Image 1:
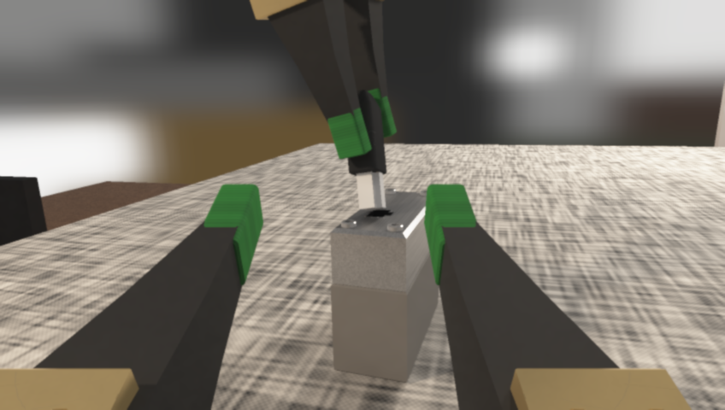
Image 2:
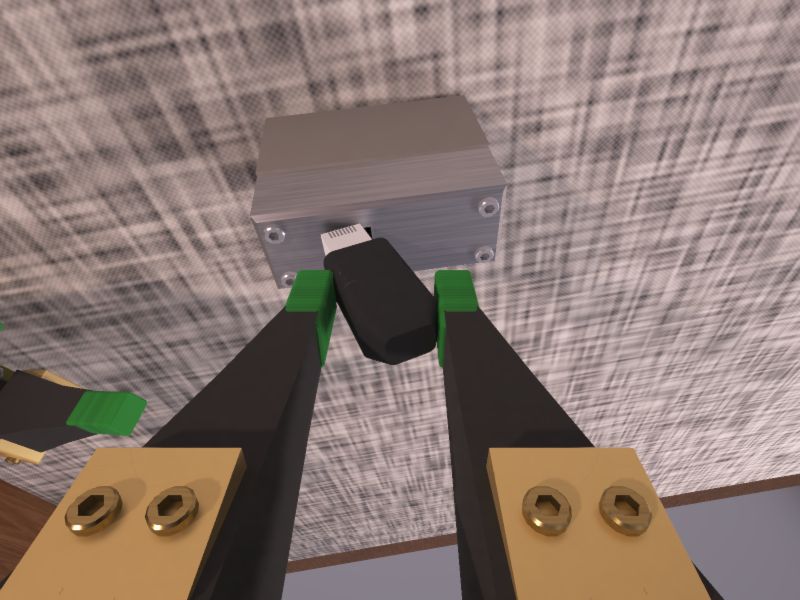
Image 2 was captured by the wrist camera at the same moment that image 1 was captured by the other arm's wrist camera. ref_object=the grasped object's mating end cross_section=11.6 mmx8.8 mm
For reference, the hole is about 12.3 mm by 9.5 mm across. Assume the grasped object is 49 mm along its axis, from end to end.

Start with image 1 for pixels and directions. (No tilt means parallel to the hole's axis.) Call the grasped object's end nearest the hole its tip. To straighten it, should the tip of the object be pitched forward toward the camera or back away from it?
The tip should be pitched back away from the camera.
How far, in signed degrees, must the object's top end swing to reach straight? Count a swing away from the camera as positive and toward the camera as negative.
-19°
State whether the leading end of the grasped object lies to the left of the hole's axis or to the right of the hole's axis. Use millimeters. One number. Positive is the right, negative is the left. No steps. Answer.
-3
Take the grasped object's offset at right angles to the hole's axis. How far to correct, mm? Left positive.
-3 mm
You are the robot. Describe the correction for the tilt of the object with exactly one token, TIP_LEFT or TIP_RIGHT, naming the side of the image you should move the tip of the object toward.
TIP_LEFT
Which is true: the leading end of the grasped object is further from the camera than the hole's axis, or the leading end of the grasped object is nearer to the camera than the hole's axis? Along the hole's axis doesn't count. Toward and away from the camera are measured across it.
nearer
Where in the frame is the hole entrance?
(378, 213)
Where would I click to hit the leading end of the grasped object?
(371, 209)
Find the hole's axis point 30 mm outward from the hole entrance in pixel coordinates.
(377, 142)
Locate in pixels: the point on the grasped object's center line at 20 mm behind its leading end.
(367, 162)
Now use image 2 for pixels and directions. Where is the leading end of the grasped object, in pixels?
(342, 238)
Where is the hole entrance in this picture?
(351, 238)
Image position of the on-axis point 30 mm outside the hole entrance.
(356, 316)
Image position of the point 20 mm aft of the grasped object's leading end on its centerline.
(364, 273)
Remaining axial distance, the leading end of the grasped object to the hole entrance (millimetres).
2 mm
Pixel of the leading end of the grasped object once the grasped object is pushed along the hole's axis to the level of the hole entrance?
(341, 233)
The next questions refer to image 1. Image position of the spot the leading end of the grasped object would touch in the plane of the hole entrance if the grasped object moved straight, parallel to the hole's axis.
(371, 214)
